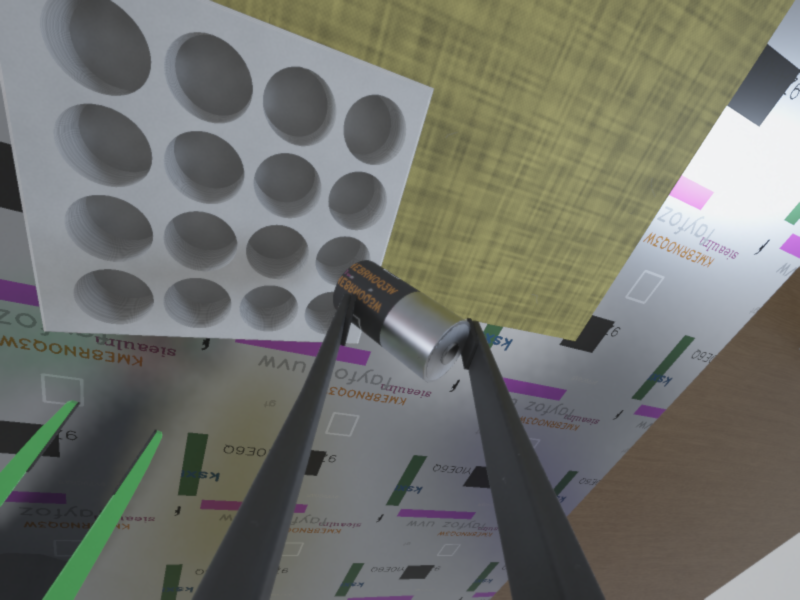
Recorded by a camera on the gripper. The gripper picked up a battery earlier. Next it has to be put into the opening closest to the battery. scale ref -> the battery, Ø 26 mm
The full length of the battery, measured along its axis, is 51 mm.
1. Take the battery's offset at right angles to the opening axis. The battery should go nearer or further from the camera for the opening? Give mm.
Further, 1.7 mm.
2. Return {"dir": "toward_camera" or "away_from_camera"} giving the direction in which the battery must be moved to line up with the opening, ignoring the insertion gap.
{"dir": "away_from_camera"}
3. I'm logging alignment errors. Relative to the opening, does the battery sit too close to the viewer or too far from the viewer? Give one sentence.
It sits too close to the viewer.
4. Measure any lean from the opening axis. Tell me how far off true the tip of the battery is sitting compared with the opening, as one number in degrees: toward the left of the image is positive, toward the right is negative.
23.7°
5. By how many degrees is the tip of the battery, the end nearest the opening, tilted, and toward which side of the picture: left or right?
23.7° to the left
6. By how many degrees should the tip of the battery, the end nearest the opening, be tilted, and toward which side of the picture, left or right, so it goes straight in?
23.7° to the right
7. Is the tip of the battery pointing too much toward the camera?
Yes
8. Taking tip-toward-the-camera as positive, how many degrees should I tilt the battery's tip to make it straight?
-14.8 degrees
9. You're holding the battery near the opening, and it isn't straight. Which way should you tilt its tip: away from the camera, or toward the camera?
away
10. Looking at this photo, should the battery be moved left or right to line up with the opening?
It should be moved left.
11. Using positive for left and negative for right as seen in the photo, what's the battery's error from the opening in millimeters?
-1.0 mm
